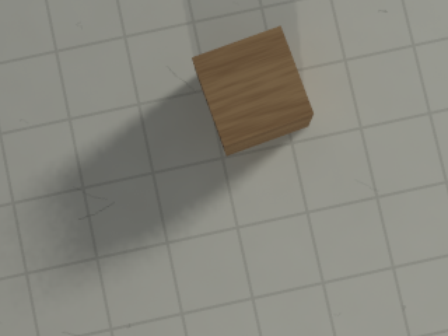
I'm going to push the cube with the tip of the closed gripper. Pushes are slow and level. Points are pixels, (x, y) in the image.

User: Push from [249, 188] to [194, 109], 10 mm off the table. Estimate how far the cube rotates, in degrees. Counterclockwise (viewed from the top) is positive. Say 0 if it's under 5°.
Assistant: -52
